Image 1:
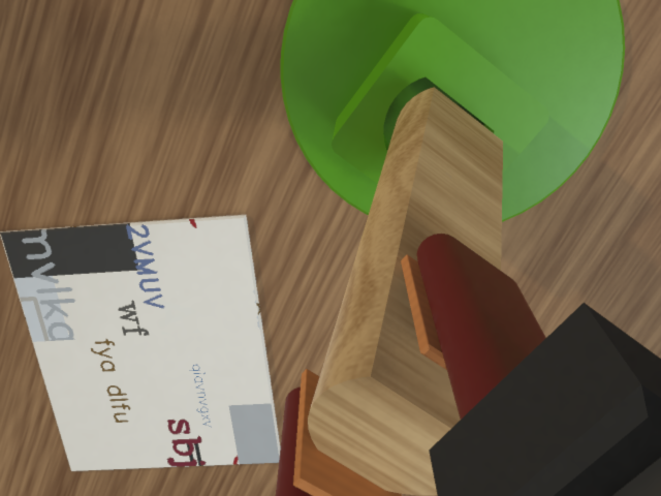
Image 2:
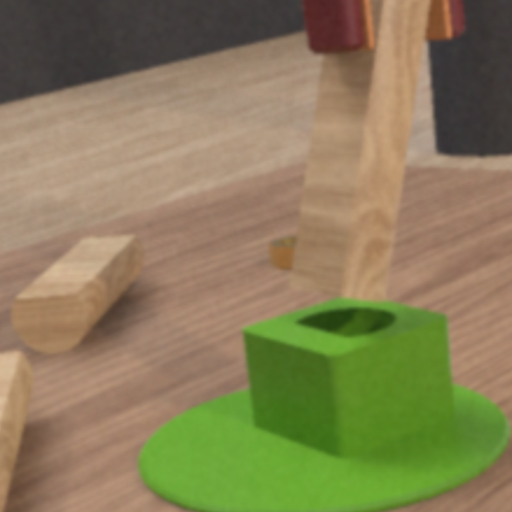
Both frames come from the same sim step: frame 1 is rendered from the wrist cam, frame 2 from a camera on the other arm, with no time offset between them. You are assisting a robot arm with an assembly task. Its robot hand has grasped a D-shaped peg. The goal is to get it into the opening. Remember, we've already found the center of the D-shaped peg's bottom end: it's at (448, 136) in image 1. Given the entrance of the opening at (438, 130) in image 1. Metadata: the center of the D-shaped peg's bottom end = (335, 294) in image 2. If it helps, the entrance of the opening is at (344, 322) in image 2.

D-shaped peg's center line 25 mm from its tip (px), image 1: (438, 201)
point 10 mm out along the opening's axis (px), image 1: (443, 140)
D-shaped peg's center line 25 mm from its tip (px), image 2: (351, 186)
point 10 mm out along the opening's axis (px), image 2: (340, 280)
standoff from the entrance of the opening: 6.9 mm
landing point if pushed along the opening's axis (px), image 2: (338, 322)
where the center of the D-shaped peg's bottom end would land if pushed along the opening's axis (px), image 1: (444, 129)

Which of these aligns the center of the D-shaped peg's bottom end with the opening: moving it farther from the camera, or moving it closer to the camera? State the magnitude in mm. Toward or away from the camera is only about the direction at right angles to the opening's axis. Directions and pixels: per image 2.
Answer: 0.0 mm

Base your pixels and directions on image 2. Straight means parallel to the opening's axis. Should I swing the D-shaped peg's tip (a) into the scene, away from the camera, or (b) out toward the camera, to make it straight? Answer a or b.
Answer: a

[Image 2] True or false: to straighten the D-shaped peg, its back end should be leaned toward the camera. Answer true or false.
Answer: true

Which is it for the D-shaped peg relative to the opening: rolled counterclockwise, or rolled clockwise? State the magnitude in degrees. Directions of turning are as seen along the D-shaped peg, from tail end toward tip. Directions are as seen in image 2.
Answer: 0.3° clockwise

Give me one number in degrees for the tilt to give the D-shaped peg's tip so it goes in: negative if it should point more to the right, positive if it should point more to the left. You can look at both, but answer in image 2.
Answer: -14.0°

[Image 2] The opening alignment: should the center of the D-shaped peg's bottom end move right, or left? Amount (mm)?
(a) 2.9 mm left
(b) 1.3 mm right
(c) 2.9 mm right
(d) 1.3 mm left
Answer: b

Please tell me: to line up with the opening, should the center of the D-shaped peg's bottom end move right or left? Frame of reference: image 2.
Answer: right
